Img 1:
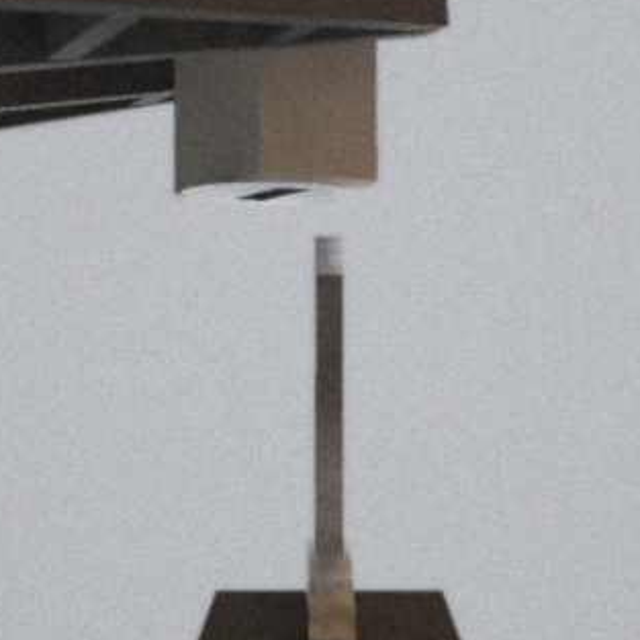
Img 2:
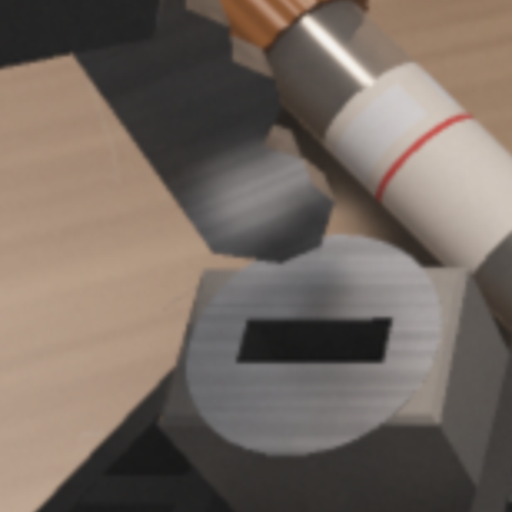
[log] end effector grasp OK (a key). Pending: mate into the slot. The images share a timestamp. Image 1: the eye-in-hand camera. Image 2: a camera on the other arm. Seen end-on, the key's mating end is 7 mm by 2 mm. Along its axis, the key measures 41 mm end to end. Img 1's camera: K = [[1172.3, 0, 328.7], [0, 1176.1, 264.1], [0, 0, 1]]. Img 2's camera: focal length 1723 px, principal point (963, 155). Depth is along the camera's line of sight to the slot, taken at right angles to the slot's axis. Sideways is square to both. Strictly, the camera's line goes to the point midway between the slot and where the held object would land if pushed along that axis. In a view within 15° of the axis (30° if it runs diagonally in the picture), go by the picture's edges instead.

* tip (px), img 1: (328, 237)
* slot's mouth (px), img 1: (271, 193)
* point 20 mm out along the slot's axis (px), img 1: (270, 471)
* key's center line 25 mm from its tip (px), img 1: (328, 581)
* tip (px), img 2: (295, 241)
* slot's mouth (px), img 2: (315, 340)
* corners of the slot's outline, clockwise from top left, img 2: (247, 318), (393, 318), (384, 363), (235, 363)
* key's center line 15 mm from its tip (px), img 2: (186, 66)
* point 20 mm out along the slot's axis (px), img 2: (166, 117)
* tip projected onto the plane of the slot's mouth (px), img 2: (313, 270)
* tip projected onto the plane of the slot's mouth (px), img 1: (328, 196)

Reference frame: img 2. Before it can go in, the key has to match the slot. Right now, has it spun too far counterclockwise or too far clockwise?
counterclockwise

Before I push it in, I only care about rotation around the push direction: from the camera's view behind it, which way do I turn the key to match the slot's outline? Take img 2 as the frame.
Clockwise

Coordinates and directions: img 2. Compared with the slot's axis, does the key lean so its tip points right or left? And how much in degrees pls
0 degrees

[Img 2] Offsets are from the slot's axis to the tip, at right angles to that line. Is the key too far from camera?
Yes

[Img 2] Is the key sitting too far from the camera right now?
Yes

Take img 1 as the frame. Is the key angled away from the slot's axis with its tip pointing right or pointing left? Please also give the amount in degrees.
0 degrees
